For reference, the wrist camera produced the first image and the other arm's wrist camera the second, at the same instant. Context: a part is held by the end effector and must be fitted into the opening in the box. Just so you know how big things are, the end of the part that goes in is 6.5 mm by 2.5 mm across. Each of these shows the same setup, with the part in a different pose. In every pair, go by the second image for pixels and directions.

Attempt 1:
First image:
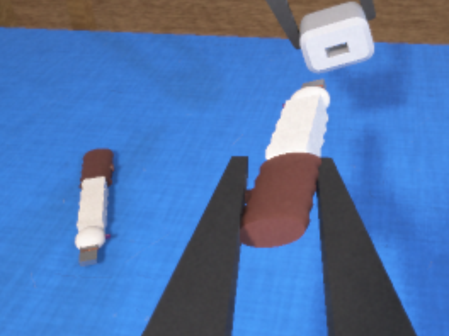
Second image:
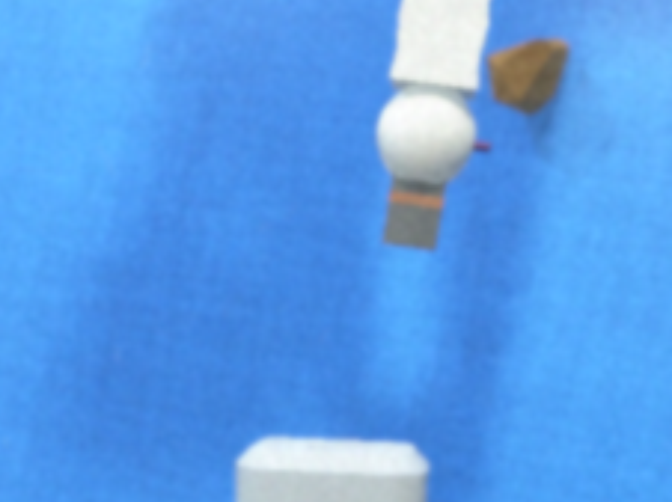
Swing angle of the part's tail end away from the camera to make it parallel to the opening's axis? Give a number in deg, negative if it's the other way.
+3.3
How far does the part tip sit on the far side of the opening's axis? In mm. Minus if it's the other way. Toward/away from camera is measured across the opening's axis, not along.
-0.9
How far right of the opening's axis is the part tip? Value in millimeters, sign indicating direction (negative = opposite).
+7.8
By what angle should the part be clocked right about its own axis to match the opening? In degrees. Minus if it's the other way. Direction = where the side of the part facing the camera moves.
+0.2
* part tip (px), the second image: (408, 248)

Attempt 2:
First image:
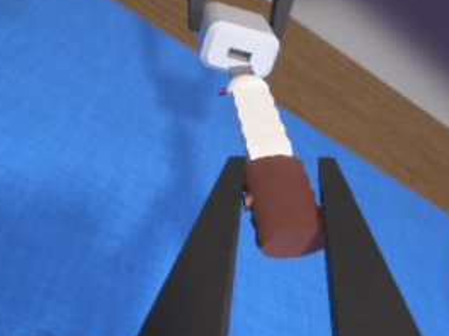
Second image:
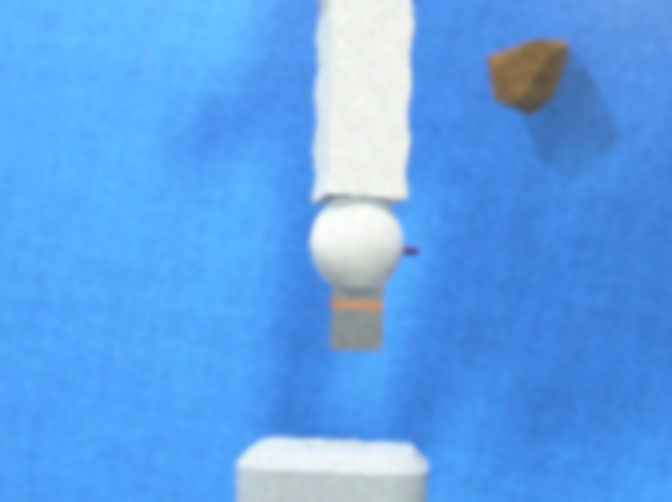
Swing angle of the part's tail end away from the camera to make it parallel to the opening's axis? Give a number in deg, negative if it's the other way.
-3.3
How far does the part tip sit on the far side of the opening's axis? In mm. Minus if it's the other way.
-0.4
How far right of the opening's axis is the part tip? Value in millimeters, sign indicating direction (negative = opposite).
+1.7
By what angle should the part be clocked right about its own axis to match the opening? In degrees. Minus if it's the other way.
-19.7
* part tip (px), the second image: (354, 351)

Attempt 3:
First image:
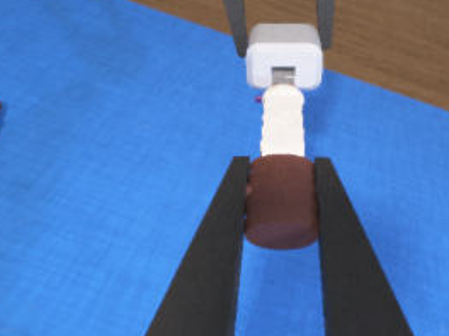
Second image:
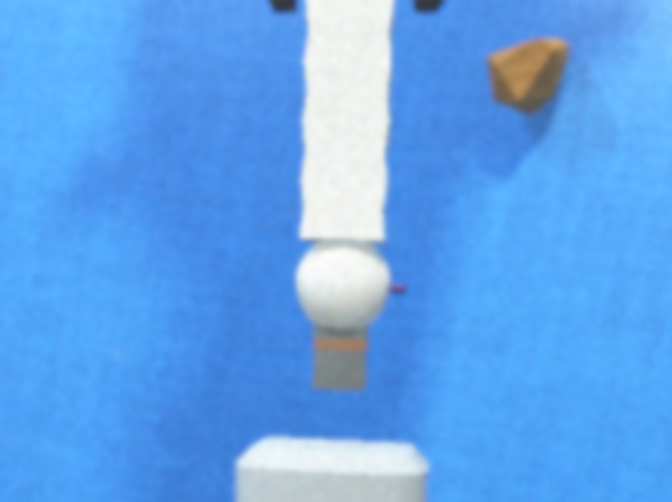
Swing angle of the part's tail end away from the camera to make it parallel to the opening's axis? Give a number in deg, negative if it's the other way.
0.0
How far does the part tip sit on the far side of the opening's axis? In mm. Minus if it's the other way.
0.0
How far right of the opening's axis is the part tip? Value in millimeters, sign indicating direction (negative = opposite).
0.0
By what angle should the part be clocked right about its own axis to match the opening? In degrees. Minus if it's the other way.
0.0
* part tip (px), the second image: (339, 389)

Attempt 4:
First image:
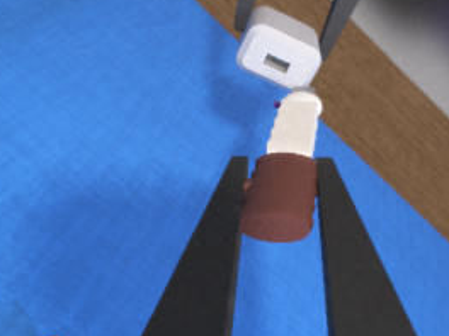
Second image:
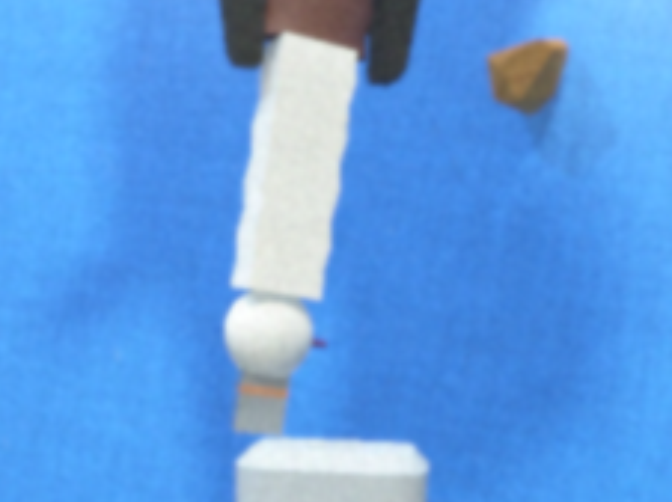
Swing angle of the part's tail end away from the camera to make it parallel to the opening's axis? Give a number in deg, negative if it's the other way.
+1.2
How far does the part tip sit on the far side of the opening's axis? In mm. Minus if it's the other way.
+4.8
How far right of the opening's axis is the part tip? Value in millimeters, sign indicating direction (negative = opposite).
-10.6
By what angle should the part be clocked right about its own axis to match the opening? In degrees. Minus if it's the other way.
-26.2
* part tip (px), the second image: (255, 432)

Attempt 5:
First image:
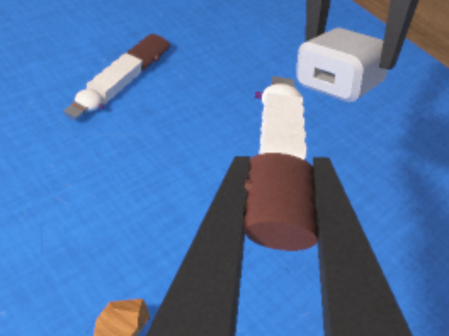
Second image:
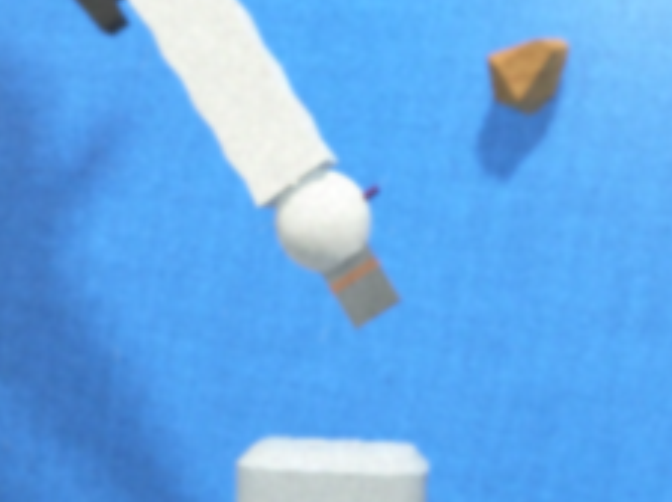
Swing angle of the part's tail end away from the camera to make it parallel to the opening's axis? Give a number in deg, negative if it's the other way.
-1.1
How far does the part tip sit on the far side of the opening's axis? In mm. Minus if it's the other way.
-2.4
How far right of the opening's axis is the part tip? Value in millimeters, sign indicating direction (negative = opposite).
+4.6
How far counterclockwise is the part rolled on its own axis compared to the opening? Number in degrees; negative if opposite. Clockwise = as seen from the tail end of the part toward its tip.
-5.5
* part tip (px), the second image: (379, 315)

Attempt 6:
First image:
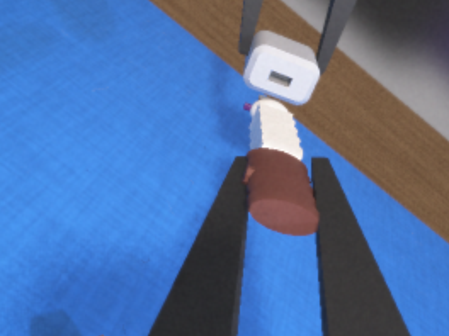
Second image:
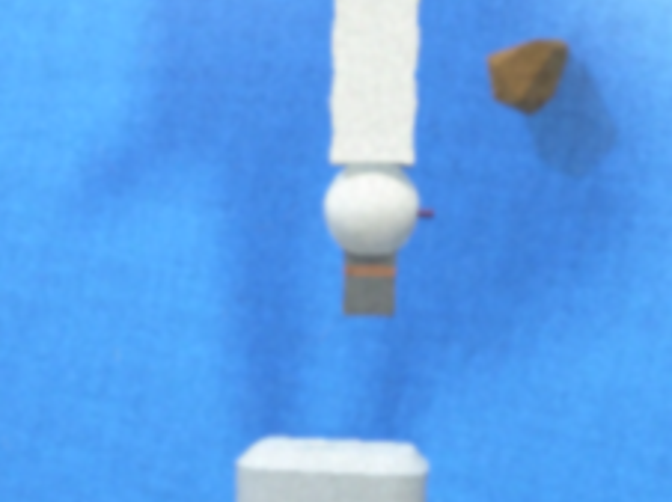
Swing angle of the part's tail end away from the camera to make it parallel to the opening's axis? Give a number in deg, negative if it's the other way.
+4.6
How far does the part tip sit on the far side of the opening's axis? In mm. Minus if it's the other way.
+2.5
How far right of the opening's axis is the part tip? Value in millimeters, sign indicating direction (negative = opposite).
+3.3
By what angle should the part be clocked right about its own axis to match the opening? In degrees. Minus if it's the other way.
-1.4
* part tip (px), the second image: (368, 315)
